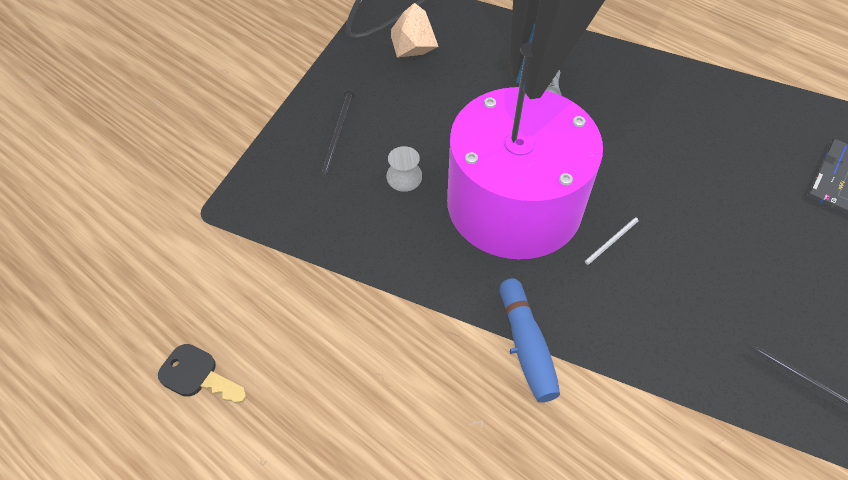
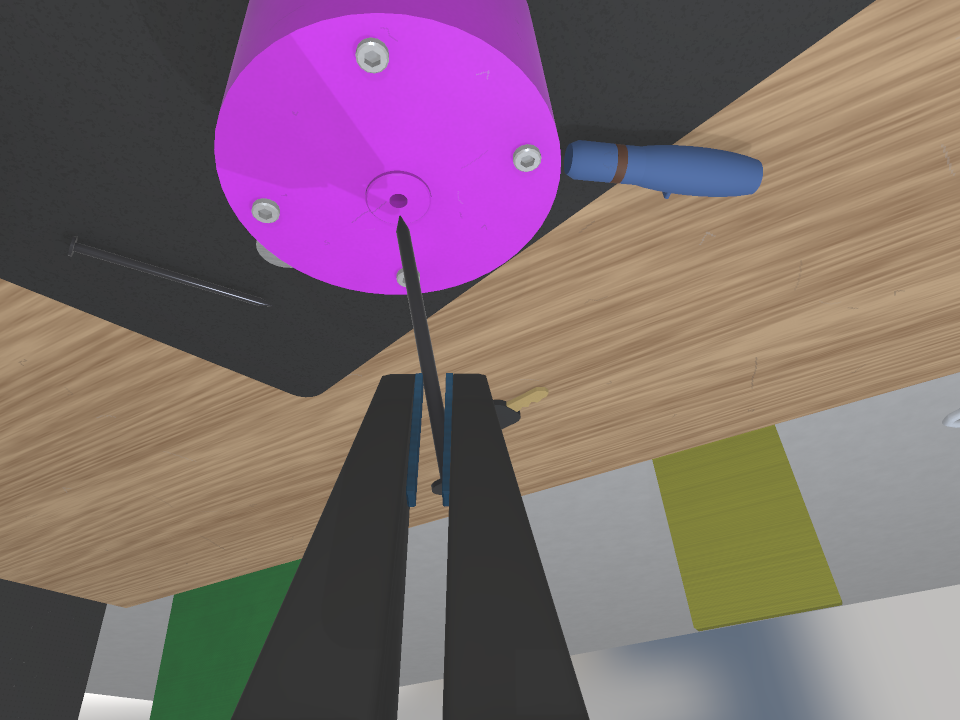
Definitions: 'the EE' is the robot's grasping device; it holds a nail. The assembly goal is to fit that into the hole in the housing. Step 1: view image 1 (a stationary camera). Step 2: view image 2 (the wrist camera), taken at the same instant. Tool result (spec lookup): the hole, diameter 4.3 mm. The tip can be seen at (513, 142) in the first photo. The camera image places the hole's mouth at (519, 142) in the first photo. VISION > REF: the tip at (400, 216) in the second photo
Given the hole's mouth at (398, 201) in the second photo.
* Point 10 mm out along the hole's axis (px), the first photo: (522, 128)
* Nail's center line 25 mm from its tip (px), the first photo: (518, 113)
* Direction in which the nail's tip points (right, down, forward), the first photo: [0.02, 0.43, 0.90]
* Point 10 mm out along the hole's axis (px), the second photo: (398, 230)
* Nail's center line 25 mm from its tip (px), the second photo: (415, 298)
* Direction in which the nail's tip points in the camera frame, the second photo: [-0.20, -0.84, 0.50]
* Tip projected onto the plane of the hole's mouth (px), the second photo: (400, 213)
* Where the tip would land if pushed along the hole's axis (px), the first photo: (513, 144)
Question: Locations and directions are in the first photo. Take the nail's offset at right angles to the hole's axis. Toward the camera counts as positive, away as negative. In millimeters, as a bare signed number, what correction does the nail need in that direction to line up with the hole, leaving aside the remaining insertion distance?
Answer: -2.1
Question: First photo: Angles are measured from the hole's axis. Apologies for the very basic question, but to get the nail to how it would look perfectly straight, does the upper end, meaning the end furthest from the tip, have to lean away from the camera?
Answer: Yes
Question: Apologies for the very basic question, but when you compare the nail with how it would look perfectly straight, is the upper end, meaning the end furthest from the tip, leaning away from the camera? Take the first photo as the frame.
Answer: No
